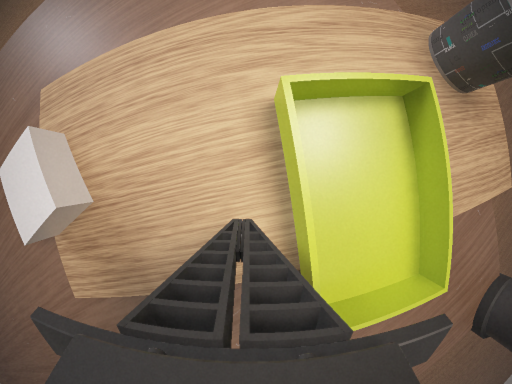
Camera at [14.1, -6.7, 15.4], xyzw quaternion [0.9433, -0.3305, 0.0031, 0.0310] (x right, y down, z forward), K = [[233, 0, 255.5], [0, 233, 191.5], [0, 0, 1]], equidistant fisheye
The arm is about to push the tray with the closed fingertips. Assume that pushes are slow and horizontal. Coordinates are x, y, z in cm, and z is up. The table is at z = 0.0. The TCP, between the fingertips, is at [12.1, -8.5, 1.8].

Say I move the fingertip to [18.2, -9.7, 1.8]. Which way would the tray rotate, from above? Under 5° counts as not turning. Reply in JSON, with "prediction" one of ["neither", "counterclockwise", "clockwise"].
{"prediction": "clockwise"}

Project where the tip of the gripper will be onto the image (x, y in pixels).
[332, 177]

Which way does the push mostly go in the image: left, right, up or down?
right

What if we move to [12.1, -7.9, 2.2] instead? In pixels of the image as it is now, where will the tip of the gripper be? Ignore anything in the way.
[236, 217]

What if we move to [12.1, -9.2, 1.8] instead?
[250, 233]
